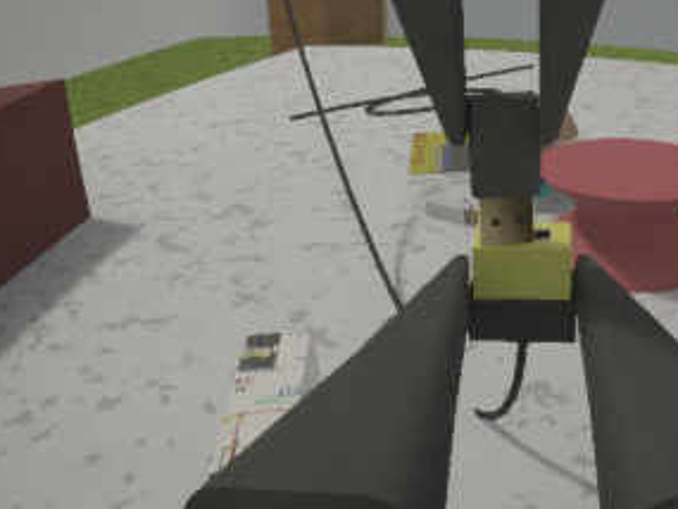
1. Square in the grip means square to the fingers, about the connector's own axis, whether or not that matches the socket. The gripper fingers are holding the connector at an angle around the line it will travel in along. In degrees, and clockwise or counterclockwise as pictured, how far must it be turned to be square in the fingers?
8 degrees, clockwise

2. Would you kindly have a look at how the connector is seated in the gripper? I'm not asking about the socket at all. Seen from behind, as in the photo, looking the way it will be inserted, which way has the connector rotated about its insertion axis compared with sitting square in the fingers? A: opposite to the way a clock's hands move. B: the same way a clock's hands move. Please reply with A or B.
A

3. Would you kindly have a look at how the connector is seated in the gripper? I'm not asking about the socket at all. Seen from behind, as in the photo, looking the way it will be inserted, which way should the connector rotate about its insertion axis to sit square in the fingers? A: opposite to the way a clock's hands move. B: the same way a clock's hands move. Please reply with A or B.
B

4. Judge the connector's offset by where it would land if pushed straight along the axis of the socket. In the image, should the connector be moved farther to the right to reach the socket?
Yes

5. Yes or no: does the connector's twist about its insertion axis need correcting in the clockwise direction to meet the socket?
Yes

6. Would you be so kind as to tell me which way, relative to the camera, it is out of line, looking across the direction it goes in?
Toward the camera

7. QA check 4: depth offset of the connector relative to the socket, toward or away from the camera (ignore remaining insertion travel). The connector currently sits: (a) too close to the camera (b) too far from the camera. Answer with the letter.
a

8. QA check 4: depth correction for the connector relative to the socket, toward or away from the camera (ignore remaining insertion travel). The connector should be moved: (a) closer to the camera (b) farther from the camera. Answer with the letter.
b
